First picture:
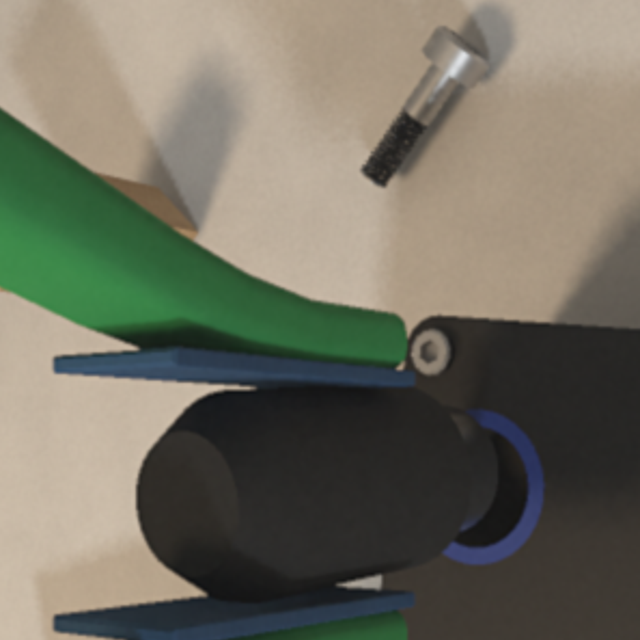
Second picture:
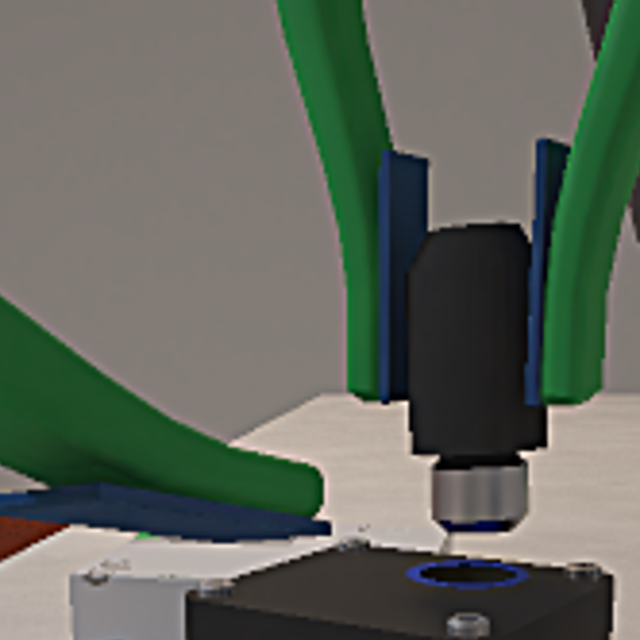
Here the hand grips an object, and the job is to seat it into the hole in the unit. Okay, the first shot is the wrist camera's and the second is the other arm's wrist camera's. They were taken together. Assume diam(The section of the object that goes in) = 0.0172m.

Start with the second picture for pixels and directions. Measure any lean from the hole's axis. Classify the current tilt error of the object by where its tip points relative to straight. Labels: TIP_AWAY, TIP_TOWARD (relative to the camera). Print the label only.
TIP_TOWARD

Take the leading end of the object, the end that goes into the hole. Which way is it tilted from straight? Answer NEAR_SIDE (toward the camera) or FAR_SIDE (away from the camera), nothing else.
NEAR_SIDE

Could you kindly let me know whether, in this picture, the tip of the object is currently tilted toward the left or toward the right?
The tip is tilted toward the right.

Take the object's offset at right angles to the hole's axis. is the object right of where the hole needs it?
yes

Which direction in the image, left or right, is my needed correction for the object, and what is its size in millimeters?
Left, 2 mm

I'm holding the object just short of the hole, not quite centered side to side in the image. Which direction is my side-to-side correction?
Leftward.

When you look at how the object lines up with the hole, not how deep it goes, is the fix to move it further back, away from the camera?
Yes

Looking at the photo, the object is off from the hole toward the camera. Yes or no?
Yes

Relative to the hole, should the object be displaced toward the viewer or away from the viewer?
Away from the viewer
